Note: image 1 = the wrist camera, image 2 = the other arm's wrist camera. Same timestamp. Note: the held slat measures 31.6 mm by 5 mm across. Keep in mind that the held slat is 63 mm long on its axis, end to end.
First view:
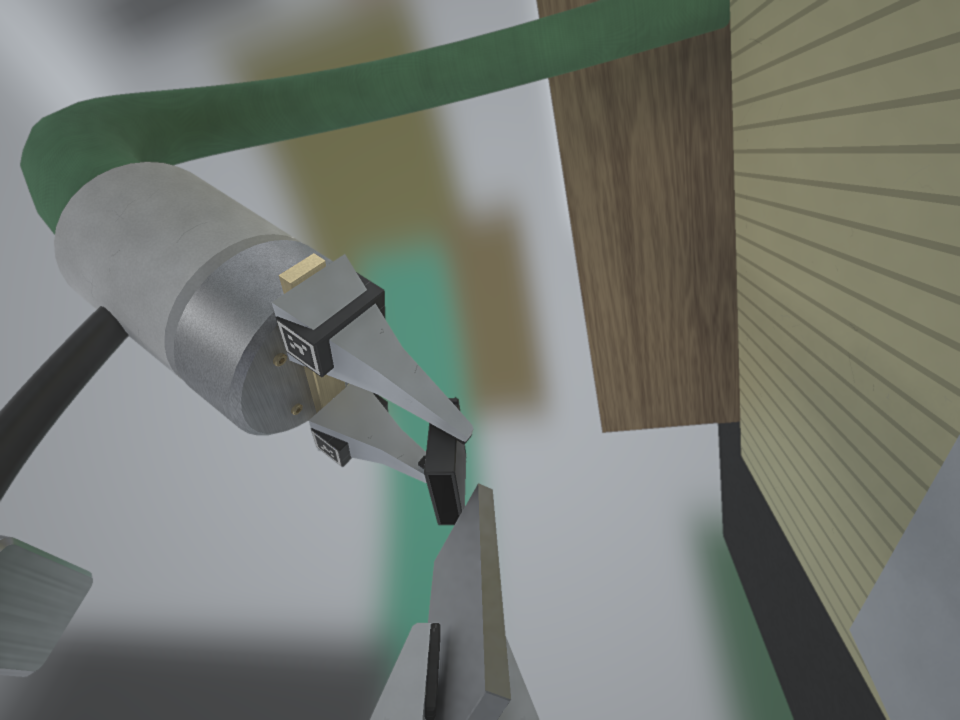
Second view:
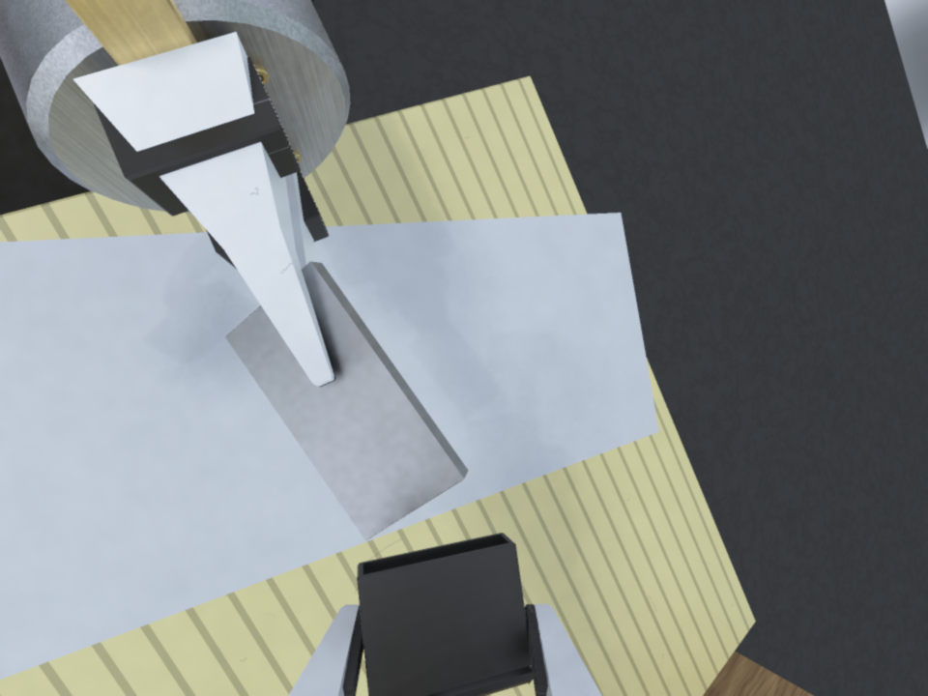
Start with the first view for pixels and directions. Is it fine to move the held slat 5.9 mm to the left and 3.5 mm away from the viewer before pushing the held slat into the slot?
No. Tilt the held slat's rear end 28.3° away from the viewer, pivoting on its tip. Turn it 29.8° anticlockwise, as seen from its rear end. Then make that move, and slide it straight in.
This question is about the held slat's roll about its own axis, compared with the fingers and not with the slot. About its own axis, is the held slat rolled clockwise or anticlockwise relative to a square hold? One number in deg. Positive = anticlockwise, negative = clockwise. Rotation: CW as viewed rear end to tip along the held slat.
-25.2
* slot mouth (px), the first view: [445, 501]
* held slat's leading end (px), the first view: [462, 525]
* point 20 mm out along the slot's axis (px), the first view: [441, 563]
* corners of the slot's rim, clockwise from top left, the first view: [428, 475], [451, 474], [460, 524], [440, 524]
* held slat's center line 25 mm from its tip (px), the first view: [461, 588]
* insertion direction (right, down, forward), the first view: [0.01, -0.70, 0.71]
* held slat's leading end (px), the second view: [416, 506]
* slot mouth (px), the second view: [436, 553]
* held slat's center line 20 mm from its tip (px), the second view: [370, 440]
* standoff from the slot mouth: 9.7 mm
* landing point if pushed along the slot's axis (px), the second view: [421, 546]
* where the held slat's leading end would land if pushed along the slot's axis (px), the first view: [463, 497]
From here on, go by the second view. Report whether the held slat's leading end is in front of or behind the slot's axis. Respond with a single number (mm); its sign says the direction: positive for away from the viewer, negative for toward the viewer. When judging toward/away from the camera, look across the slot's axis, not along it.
+6.0
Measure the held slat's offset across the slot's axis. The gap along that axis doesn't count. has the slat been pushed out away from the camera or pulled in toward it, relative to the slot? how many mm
pushed out away from the camera, 6.0 mm
